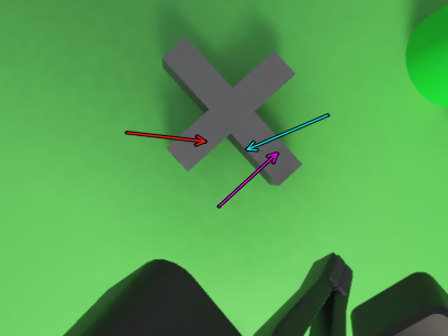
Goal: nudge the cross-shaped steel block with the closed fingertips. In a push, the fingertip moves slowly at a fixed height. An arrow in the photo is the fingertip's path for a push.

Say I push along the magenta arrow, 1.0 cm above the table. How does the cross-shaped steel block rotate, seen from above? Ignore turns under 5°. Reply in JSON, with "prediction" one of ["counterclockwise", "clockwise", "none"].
{"prediction": "counterclockwise"}
